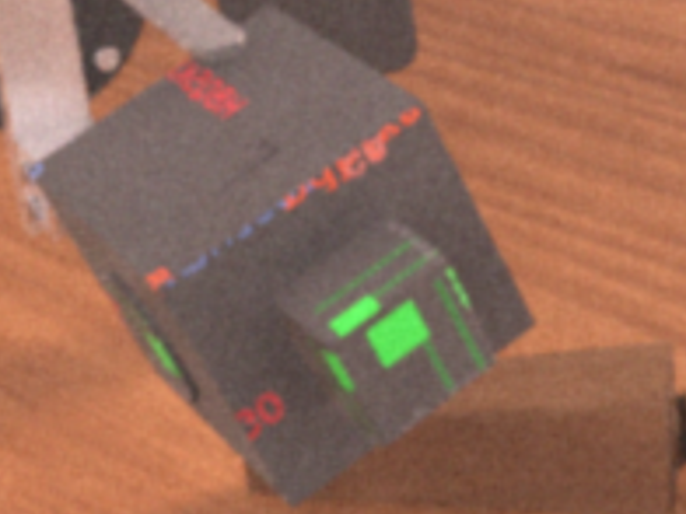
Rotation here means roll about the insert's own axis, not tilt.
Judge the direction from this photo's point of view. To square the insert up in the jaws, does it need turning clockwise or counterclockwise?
clockwise
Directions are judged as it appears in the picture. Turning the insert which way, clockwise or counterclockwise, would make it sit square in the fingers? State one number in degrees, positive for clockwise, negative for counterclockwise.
+19
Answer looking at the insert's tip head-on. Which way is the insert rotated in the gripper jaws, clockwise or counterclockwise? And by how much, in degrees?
19 degrees counterclockwise
